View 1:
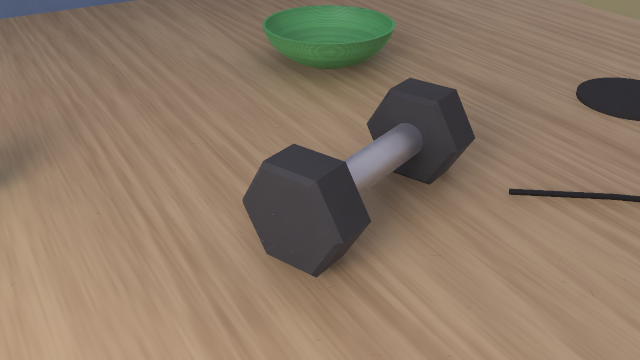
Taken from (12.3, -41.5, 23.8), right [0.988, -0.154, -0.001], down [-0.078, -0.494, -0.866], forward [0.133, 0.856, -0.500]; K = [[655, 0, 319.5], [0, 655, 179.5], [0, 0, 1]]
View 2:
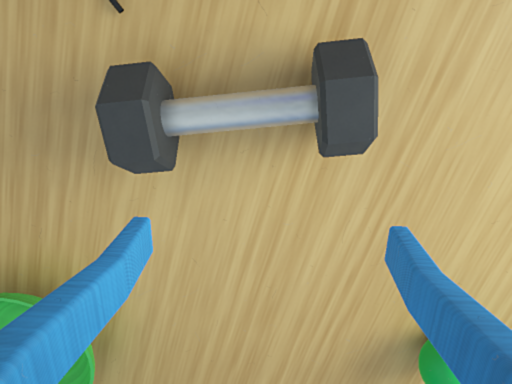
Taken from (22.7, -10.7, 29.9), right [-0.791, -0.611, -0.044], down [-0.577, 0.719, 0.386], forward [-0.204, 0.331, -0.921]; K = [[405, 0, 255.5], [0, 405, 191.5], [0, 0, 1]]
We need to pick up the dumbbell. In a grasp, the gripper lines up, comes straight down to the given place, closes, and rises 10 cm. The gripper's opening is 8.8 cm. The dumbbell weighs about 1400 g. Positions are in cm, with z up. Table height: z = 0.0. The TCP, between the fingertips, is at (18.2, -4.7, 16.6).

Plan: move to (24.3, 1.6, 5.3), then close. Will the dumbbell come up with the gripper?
No.

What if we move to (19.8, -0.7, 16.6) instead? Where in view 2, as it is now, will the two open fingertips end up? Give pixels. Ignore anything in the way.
(66, 282) and (285, 291)
